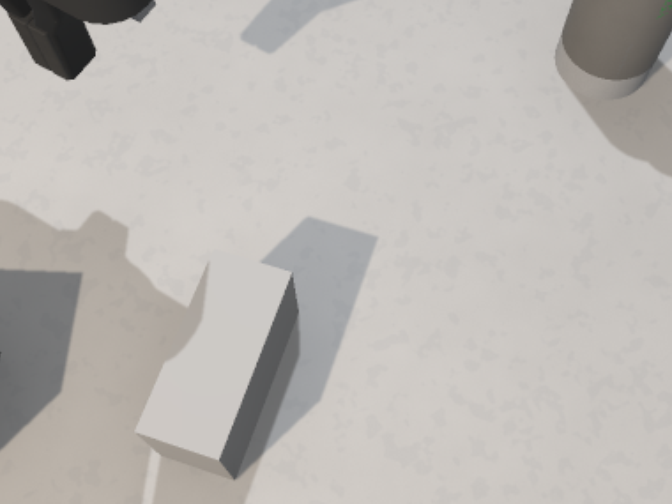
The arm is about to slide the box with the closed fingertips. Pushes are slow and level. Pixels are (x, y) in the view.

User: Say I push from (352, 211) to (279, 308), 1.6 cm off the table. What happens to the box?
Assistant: It slides along with almost no turn.
